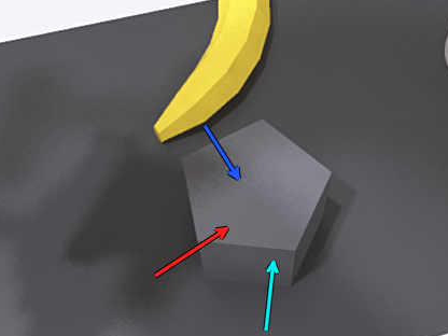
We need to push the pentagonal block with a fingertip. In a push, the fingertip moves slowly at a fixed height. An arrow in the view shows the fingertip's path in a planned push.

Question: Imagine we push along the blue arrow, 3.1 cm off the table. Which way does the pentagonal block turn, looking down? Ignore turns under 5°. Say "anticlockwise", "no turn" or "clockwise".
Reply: no turn
